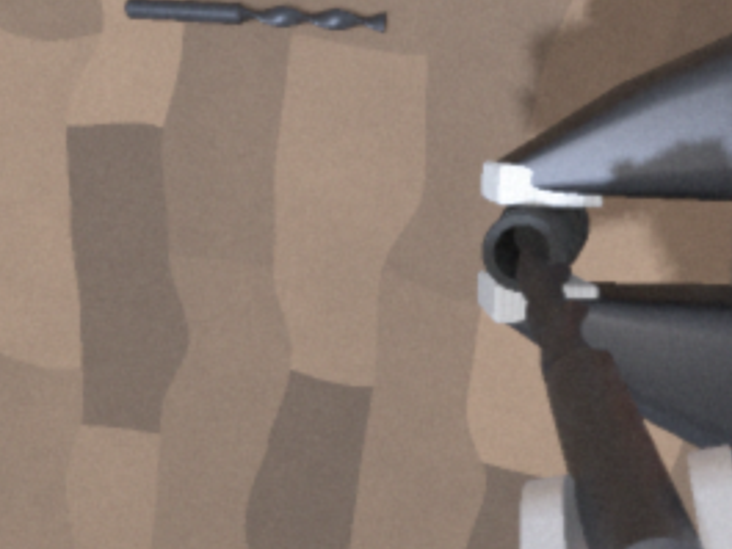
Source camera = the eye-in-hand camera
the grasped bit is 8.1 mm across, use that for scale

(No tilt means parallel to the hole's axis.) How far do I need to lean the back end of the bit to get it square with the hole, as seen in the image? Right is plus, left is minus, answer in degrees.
-11°

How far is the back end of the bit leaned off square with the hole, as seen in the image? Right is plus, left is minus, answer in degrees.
11°

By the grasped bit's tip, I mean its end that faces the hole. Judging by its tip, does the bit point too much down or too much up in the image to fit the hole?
up

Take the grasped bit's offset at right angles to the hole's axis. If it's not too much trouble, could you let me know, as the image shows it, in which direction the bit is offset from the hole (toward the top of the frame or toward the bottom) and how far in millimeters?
Toward the bottom of the frame, 1.8 mm

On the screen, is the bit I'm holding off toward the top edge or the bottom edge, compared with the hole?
bottom

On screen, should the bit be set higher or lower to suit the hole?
higher

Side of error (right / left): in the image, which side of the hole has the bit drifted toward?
Right

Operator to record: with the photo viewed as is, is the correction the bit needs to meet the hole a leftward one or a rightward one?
Leftward

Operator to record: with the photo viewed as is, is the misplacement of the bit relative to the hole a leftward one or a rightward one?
Rightward
